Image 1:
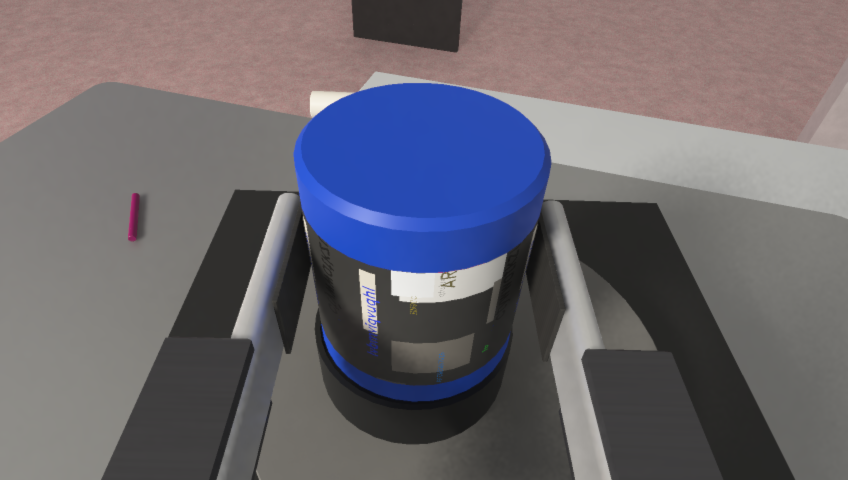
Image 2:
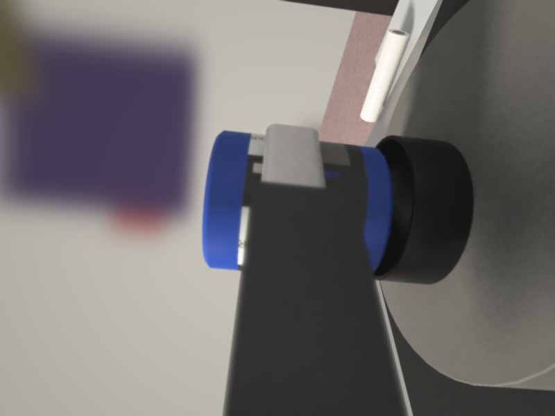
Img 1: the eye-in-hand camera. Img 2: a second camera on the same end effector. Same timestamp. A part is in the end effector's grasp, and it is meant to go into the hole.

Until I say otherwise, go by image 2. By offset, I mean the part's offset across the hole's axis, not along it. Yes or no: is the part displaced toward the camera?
Yes
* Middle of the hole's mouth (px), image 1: [414, 318]
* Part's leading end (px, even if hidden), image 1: [416, 319]
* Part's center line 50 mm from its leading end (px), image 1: [420, 207]
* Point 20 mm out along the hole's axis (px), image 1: [415, 281]
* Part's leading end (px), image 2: [365, 214]
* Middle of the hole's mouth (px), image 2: [378, 207]
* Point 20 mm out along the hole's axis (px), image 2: [339, 203]
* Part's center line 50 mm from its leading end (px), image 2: [262, 203]
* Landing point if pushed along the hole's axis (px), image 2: [381, 215]
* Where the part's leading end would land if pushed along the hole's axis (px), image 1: [415, 333]
